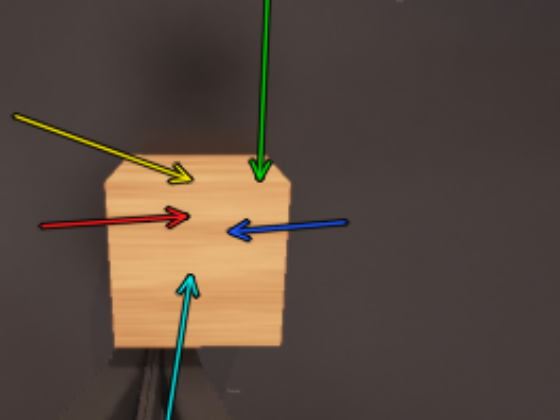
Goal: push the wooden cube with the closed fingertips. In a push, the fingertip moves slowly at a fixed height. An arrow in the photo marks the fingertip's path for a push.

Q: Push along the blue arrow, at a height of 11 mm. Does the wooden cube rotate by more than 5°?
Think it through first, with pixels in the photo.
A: The push goes from (345, 222) to (230, 231).
In the photo, it goes mostly left.
The center of mass is at (197, 241). Projected to the push's height, it's at (197, 234).
The push's line passes through the center of mass.
Pushing left, through the center of mass, slides it with almost no turn.
Answer: No
